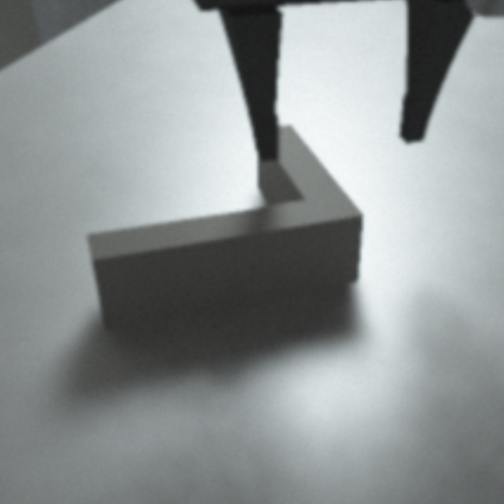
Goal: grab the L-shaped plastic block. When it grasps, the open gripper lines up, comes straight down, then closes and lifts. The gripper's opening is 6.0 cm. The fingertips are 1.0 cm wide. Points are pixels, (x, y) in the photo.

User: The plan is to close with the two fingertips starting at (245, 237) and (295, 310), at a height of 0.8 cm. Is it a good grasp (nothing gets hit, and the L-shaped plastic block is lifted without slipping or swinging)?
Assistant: Yes.
